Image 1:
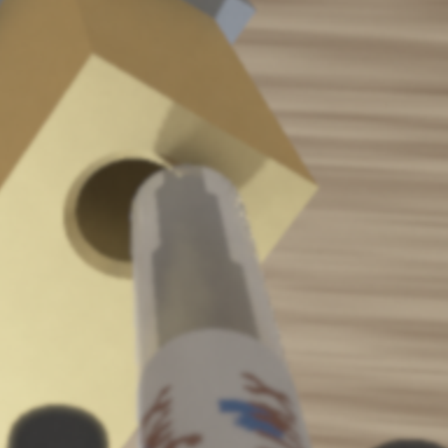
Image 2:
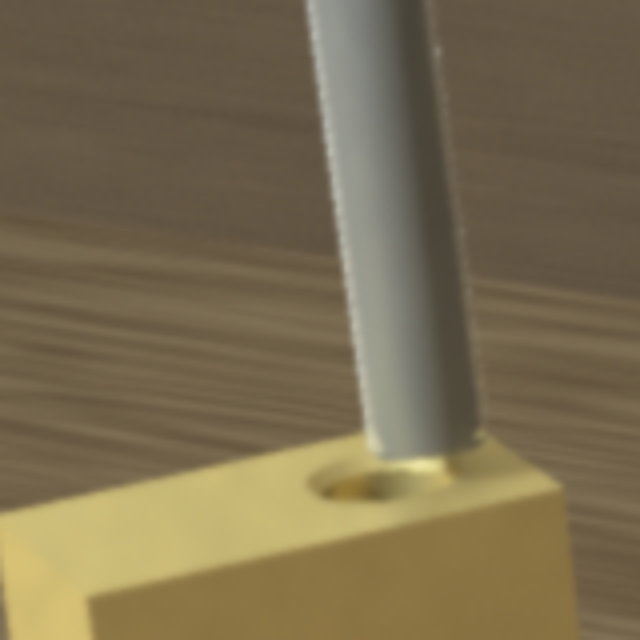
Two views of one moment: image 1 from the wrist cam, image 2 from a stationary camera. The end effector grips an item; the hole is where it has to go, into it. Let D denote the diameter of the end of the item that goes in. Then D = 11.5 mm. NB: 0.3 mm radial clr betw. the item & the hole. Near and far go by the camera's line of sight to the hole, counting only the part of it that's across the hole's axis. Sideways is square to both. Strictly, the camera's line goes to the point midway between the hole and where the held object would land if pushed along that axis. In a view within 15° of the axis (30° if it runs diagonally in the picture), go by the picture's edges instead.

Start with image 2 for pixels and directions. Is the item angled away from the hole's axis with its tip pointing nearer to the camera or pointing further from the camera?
Nearer
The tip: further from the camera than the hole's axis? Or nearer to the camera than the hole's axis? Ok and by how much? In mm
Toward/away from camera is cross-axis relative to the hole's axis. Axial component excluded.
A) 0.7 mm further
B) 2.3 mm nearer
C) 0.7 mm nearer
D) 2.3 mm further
B
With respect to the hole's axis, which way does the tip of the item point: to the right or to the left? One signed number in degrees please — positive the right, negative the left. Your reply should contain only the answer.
1
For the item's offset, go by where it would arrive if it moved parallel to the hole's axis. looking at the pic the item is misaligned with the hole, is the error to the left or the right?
to the right
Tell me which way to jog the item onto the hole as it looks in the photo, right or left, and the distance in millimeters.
Left, 4.7 millimeters
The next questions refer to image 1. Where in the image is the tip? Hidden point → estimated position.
(187, 215)
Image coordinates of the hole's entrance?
(133, 215)
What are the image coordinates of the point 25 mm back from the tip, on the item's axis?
(200, 300)
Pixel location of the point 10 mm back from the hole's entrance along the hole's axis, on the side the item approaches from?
(145, 253)
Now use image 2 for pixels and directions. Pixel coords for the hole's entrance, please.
(383, 476)
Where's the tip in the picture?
(430, 449)
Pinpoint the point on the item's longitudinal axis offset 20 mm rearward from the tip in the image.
(402, 241)
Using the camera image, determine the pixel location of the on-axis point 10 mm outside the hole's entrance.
(372, 376)
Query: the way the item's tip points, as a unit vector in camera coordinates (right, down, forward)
[0.13, 0.96, 0.24]
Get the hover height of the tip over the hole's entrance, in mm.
2.9
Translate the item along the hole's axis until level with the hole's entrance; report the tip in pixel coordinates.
(434, 478)
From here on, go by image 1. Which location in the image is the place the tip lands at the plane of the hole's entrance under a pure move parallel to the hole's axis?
(183, 205)
